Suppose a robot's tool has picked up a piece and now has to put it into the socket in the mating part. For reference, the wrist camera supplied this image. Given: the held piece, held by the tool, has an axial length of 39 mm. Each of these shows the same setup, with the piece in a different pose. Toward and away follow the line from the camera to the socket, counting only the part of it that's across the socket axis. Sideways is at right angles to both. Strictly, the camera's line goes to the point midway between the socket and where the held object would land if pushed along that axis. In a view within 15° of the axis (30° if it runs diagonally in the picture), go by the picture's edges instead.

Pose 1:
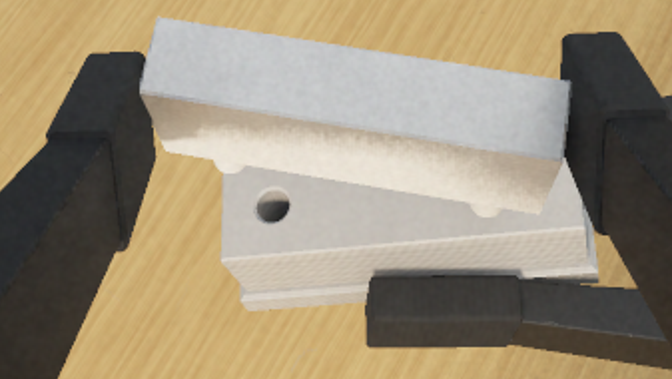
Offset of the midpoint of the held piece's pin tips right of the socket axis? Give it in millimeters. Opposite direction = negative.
-4.5
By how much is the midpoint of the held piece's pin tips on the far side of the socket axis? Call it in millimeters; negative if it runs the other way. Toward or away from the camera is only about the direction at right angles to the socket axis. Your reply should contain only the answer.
1.8
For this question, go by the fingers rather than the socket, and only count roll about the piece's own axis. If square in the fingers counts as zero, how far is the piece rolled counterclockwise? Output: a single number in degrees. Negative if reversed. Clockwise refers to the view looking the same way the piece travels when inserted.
-12
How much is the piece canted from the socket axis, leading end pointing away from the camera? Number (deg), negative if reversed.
9

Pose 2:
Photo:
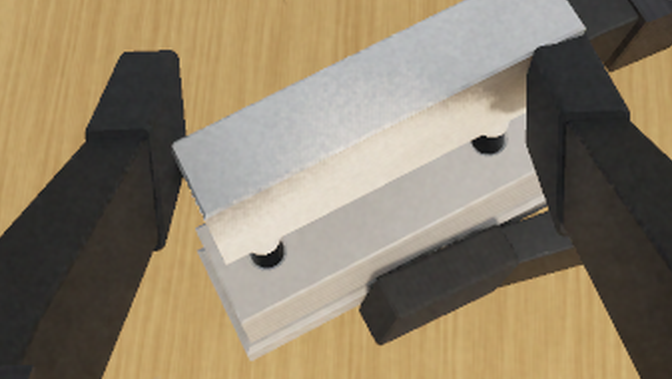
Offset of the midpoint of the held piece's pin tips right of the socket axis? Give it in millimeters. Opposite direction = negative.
-0.1
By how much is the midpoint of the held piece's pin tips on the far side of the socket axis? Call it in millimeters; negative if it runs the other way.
0.0
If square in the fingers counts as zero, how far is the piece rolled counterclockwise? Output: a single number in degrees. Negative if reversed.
26
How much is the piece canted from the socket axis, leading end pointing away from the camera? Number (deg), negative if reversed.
0

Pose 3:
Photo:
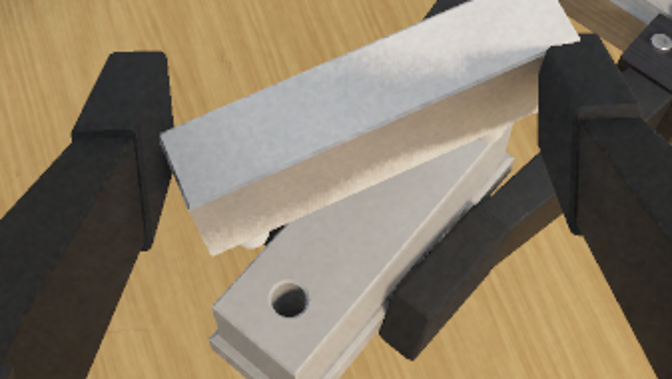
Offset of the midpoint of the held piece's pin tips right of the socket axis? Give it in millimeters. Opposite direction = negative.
0.1
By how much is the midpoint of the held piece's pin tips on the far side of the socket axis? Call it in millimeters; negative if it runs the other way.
0.0
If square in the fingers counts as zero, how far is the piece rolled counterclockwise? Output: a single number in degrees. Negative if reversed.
23
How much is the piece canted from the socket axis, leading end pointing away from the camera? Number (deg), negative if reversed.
7

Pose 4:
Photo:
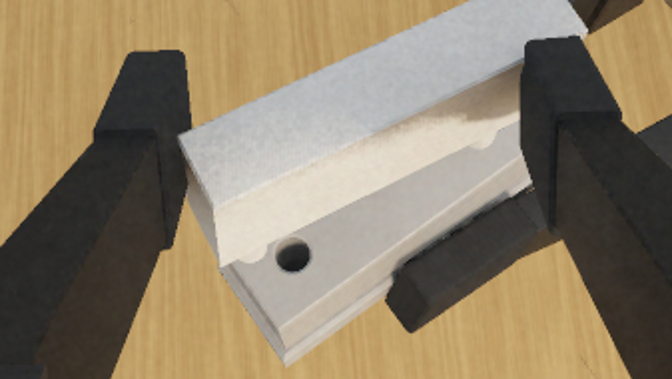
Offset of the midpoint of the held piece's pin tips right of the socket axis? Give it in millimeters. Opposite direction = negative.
-4.5
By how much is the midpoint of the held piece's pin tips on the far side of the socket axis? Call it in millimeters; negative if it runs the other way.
-3.7
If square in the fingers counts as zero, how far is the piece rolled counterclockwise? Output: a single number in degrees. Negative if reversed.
27
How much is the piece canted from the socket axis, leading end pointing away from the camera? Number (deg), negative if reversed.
-3

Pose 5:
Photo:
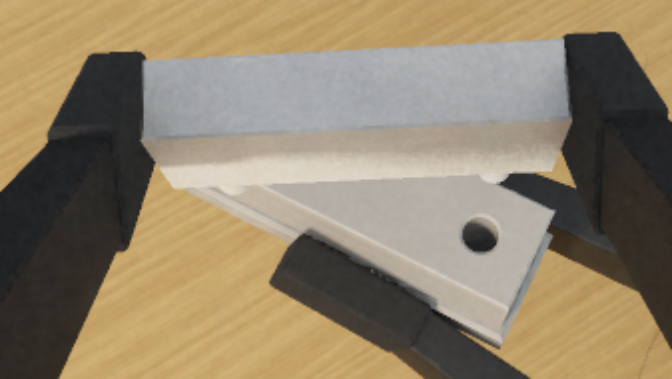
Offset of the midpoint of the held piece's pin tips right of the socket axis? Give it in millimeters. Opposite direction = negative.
-0.1
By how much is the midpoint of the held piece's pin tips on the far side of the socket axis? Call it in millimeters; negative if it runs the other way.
0.0
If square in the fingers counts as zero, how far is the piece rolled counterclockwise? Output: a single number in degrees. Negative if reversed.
0
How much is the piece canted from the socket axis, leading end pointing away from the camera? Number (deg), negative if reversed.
2

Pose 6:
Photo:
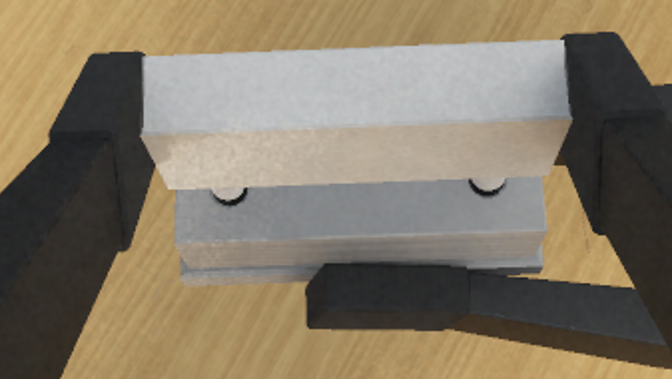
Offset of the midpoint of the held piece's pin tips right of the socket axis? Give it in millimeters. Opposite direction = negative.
0.0
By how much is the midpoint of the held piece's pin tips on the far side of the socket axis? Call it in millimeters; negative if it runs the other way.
0.0
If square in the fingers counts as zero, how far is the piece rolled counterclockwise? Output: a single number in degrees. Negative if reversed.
0
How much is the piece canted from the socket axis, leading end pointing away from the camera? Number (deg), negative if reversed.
0

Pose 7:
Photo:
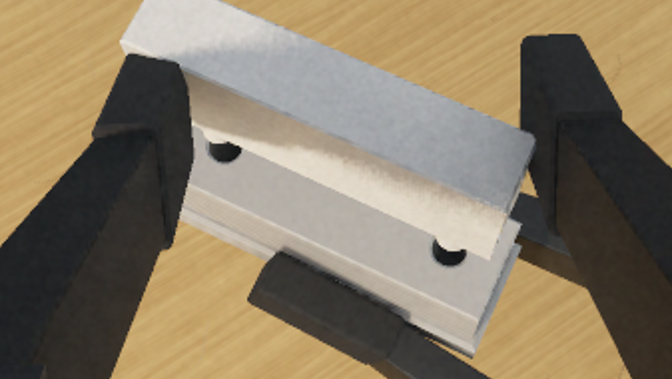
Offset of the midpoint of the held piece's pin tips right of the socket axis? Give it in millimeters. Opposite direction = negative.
0.0
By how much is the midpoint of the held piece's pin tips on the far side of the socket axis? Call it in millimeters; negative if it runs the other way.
0.0
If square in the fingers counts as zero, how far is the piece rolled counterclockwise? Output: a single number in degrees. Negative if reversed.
-28
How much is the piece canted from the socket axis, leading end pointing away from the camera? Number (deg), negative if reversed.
0

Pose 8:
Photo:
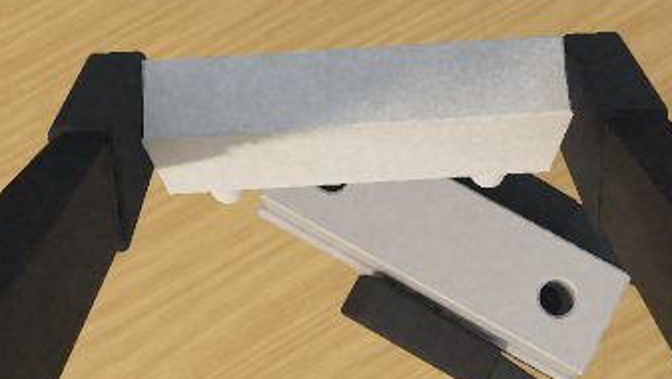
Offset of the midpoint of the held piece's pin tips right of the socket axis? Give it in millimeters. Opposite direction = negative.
-13.5
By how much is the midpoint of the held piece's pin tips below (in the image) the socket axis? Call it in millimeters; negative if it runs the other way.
-8.0
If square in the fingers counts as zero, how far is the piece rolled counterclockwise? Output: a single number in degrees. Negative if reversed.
1
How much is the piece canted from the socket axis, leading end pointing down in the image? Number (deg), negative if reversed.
9
